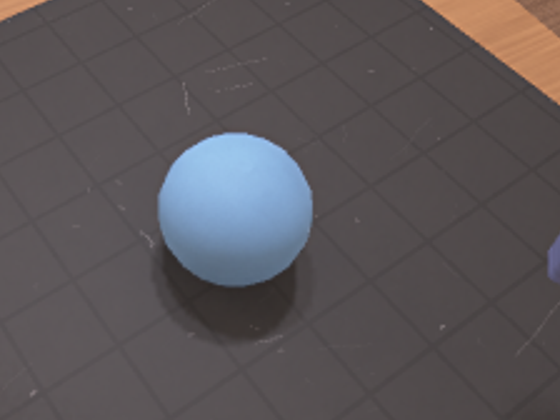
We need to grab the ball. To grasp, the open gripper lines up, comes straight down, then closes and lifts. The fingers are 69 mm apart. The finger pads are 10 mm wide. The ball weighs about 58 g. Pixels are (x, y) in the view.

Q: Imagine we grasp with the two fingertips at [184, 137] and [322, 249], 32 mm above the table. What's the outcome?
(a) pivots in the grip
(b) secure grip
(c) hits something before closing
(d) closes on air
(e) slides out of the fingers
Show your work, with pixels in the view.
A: Way in: clear.
The fingers overlap it by 25 mm from their tips.
Width at the pads: 54 mm
Once gripped, the pads press on it about 15° from head-on.
Weight: about 58 g
Center of mass: [234, 209], 9 mm horizontally from the middle of where it's gripped
The pads can hold that.
Answer: b
